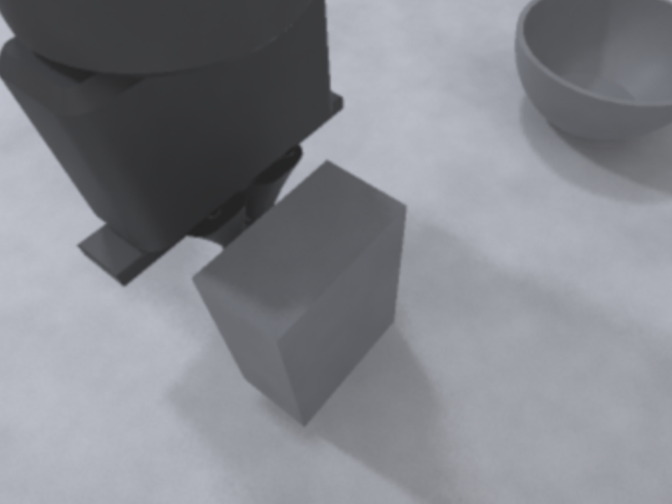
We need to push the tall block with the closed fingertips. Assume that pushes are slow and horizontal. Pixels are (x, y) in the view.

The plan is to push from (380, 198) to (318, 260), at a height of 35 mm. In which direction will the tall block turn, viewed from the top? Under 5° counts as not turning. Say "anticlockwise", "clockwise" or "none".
anticlockwise
